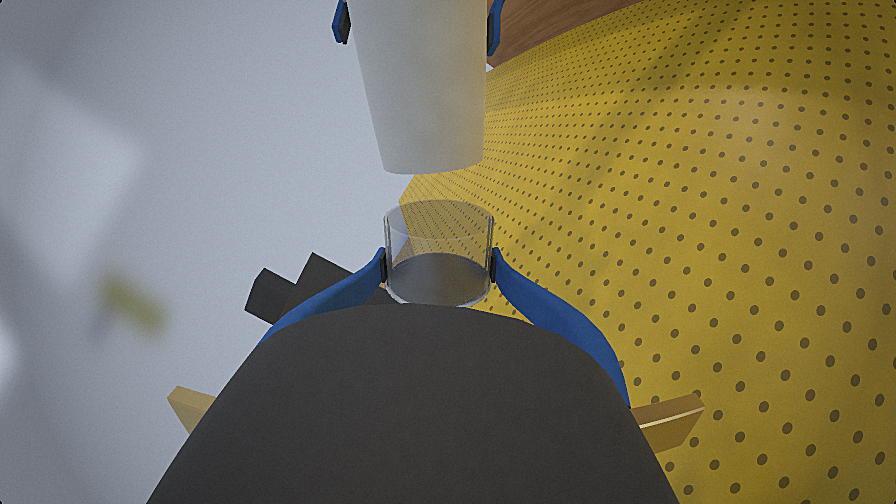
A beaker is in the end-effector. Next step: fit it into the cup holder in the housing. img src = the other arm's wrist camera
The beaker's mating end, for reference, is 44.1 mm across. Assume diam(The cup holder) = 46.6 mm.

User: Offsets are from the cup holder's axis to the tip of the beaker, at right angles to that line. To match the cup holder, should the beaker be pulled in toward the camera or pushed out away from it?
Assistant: Pulled in
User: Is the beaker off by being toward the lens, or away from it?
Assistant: Away from the lens, 6 mm.
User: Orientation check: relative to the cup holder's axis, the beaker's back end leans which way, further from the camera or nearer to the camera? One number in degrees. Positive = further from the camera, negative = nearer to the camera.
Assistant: -1.4
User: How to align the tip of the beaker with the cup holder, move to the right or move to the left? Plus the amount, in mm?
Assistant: Right, 3 mm
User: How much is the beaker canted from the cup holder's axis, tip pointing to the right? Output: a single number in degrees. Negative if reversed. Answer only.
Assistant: +6.0
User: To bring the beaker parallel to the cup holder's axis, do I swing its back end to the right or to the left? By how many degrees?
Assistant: Right, 6.0°
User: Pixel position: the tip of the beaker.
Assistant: [433, 160]
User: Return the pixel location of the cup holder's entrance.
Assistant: [438, 216]
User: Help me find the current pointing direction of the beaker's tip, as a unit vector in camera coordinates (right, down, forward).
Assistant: [0.08, 0.87, 0.49]
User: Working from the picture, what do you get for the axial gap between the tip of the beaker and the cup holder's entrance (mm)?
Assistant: 24 mm
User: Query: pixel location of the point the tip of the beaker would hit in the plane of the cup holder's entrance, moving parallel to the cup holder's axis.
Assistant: [432, 211]
